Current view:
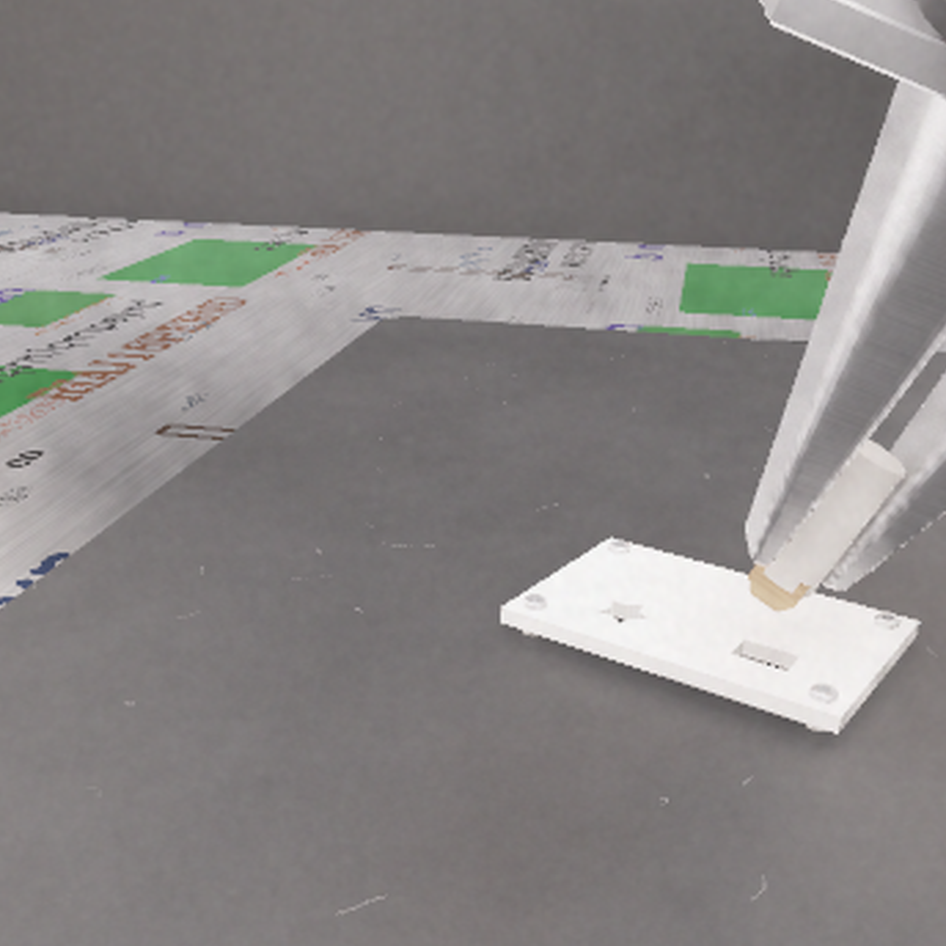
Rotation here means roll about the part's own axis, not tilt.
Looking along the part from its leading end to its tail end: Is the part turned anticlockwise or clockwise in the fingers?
anticlockwise
